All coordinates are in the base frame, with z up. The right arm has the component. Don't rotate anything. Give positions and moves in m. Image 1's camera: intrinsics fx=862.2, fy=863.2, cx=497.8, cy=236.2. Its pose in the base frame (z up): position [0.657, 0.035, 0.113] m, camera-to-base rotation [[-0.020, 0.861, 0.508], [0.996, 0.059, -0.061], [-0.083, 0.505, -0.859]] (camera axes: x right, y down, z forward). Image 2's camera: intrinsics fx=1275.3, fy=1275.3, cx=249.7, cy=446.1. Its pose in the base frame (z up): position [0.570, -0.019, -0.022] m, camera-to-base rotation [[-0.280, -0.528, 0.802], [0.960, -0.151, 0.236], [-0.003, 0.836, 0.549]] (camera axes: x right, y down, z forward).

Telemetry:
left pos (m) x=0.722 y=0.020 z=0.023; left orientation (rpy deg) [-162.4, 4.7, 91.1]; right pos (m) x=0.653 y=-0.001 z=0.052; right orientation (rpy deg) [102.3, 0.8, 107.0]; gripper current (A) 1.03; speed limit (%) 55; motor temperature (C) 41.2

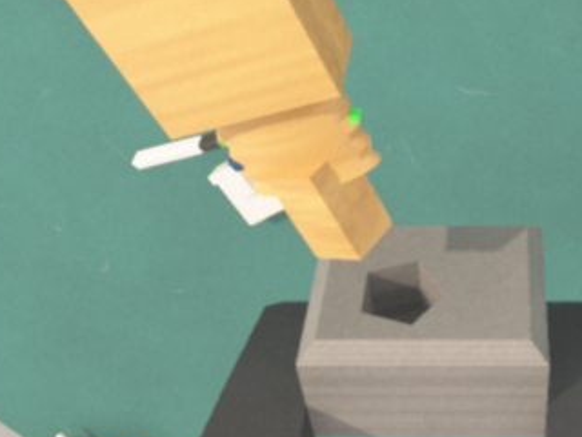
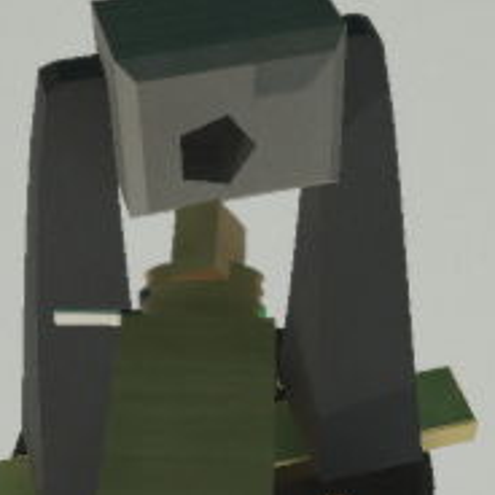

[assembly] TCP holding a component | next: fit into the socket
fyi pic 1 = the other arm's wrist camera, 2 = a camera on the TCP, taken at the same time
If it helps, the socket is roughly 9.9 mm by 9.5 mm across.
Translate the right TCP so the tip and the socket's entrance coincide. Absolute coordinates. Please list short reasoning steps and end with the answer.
Now at x=0.653 y=-0.001 z=0.052
Move by x=0.010 y=0.004 z=-0.005
x: 0.653 + 0.010 = 0.663
y: -0.001 + 0.004 = 0.003
z: 0.052 - 0.005 = 0.047
Final answer: x=0.663 y=0.003 z=0.047
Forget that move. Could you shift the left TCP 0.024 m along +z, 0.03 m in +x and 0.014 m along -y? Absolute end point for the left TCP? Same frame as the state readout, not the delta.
x=0.752 y=0.006 z=0.047
